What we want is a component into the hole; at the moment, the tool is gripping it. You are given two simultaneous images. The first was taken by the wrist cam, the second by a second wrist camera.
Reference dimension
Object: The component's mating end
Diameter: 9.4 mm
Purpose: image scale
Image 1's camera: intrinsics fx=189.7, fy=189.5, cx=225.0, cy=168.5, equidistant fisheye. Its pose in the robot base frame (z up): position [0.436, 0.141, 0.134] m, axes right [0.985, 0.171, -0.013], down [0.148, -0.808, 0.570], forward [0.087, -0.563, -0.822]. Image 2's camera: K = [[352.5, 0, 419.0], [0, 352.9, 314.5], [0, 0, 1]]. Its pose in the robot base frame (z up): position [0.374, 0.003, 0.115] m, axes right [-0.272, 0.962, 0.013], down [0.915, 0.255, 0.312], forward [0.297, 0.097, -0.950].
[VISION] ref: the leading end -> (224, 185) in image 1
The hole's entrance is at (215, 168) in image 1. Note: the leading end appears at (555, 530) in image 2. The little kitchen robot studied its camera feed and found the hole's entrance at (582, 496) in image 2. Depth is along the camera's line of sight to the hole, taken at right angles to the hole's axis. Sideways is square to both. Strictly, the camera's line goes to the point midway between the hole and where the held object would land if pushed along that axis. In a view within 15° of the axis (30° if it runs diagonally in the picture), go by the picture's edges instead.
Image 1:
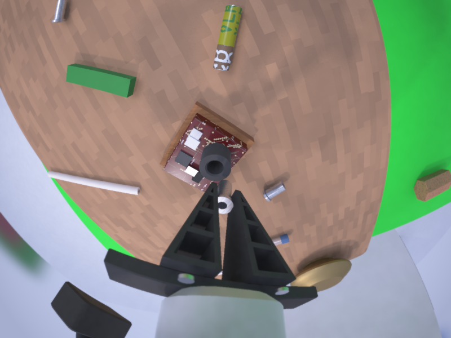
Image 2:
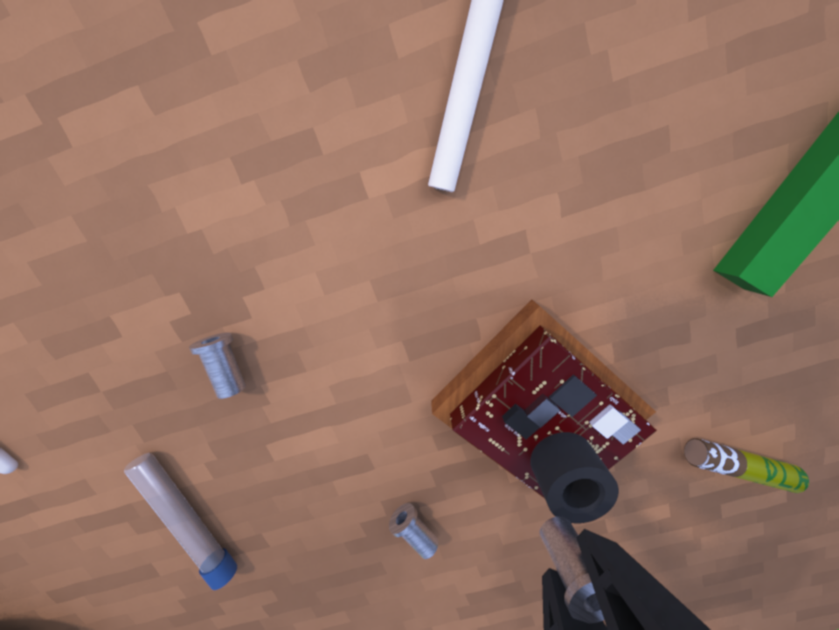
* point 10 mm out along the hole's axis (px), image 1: (214, 177)
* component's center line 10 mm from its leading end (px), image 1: (223, 195)
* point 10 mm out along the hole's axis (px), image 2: (600, 526)
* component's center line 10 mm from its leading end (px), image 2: (574, 564)
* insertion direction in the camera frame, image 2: [-0.01, -0.31, 0.95]
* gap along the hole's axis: 6.3 mm
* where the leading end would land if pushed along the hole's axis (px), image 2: (547, 511)
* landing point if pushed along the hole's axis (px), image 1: (225, 179)

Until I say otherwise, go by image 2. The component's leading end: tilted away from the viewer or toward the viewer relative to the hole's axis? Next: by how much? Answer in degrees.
away, 1°

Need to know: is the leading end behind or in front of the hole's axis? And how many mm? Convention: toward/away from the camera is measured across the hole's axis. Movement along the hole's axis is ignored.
behind, 0.4 mm

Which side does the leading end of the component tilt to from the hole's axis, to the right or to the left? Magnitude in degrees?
left, 6°

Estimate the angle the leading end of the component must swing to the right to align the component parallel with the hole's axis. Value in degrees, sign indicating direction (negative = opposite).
6

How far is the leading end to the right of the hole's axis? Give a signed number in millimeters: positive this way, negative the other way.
-11.1

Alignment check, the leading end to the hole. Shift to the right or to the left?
right

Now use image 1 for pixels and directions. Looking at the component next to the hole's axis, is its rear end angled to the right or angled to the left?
left

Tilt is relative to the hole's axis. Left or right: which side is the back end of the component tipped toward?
Left
